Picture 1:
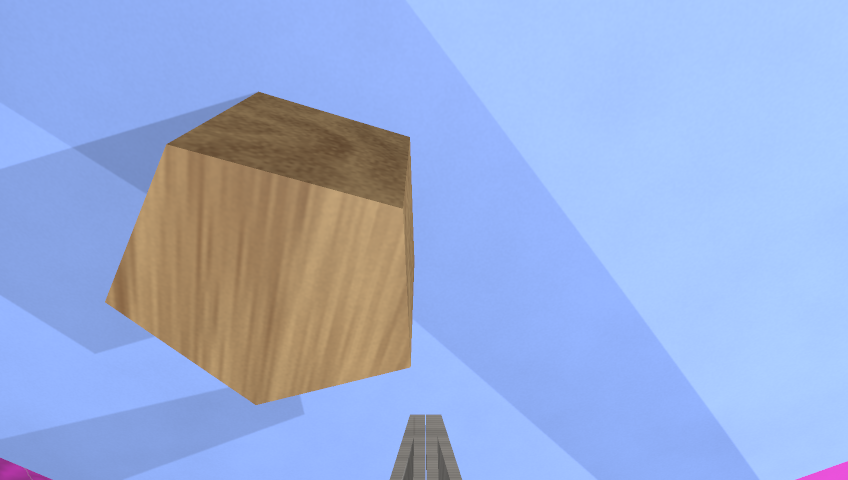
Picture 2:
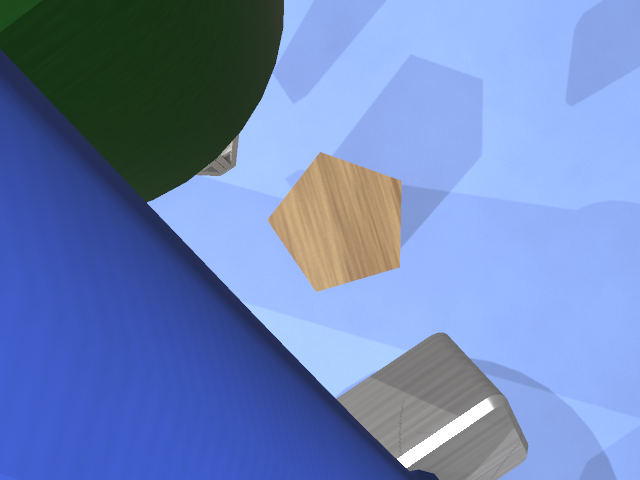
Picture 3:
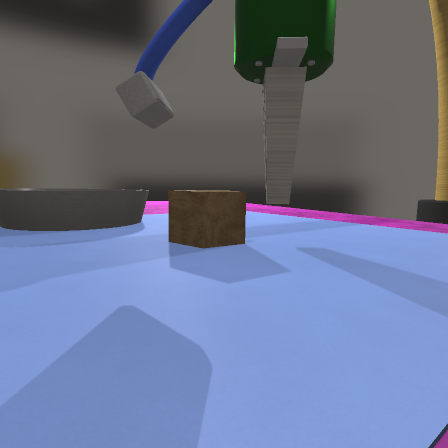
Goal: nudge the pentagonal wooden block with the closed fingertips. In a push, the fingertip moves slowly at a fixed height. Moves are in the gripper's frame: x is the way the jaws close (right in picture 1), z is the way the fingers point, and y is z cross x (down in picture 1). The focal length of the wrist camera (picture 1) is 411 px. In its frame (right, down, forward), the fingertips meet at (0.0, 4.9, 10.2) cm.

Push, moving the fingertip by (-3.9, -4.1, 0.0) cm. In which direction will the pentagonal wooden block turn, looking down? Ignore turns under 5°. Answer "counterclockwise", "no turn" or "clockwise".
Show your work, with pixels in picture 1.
The push goes from (425, 436) to (228, 310).
In picture 1, it goes mostly left.
The center of mass is at (299, 244). Projected to the push's height, it's at (287, 267).
The push's line passes below the center of mass.
Pushing left, below the center of mass, turns it clockwise.
Answer: clockwise
